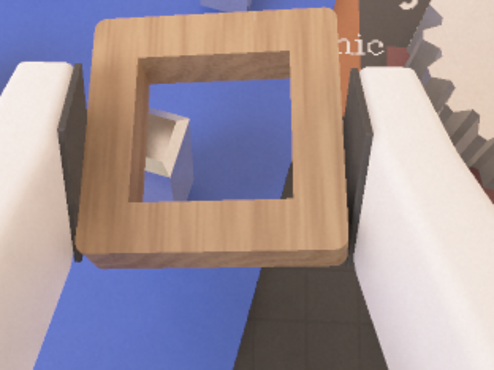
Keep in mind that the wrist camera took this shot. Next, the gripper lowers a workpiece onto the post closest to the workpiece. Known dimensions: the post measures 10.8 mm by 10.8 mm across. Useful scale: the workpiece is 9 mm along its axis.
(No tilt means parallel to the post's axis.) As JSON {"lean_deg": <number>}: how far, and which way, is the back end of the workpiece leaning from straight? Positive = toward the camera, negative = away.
{"lean_deg": -4}

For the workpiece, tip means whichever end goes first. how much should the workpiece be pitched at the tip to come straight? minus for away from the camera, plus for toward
-4°

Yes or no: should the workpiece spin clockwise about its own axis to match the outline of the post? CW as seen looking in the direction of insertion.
yes

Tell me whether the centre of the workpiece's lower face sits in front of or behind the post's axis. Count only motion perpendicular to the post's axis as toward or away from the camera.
in front

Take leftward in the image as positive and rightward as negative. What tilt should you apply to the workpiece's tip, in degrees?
7°

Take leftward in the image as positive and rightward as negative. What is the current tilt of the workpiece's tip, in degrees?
-7°
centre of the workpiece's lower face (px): (219, 148)
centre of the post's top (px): (148, 135)
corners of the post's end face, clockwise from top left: (134, 109), (176, 121), (162, 161), (119, 149)
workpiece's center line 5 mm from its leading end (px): (215, 135)
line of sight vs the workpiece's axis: 23°
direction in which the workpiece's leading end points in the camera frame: [0.13, 0.43, 0.89]
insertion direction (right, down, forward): [-0.01, 0.39, 0.92]
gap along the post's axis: 9.9 mm
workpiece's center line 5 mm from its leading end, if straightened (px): (219, 136)
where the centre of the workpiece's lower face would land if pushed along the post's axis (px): (218, 168)
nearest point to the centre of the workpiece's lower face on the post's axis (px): (143, 112)
